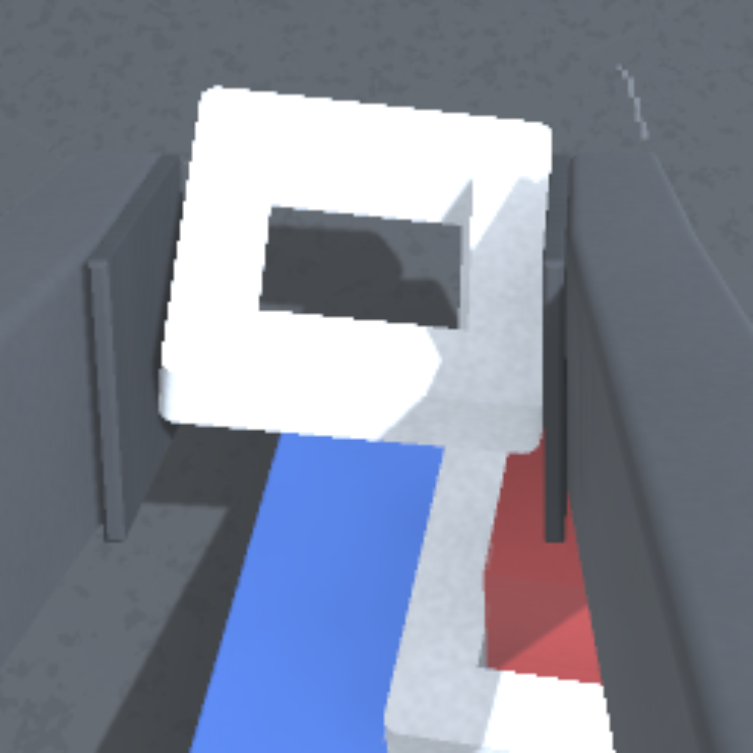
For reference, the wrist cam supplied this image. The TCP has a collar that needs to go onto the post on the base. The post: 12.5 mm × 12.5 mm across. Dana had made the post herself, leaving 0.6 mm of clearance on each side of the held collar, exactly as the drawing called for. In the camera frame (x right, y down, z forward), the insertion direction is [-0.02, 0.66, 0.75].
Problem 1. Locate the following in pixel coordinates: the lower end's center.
[361, 290]
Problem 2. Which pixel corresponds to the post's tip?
[592, 503]
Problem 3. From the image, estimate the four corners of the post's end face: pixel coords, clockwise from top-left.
[516, 411], [697, 436], [674, 600], [483, 573]
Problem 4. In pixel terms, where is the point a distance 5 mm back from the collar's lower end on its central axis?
[368, 244]
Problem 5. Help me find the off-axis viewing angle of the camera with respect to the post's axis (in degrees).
30
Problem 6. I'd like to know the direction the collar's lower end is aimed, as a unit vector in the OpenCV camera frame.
[-0.18, 0.68, 0.71]
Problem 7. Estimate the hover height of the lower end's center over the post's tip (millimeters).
4.7
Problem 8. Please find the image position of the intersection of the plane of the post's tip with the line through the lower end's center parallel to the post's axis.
[365, 330]
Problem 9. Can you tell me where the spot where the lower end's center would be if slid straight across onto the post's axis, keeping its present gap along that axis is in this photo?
[594, 465]
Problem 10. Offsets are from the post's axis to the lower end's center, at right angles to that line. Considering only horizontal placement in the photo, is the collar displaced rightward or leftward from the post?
It's displaced leftward.
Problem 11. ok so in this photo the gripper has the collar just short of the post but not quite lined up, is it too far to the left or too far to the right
too far to the left
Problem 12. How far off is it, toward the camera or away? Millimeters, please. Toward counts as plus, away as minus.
-14.8 mm
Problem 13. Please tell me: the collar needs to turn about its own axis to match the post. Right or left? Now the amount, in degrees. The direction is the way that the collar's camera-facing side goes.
9 degrees left
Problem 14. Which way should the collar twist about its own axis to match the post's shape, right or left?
left
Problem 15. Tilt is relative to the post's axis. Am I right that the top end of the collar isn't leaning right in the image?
No
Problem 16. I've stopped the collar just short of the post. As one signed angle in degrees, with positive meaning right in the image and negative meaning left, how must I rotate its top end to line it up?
-9°
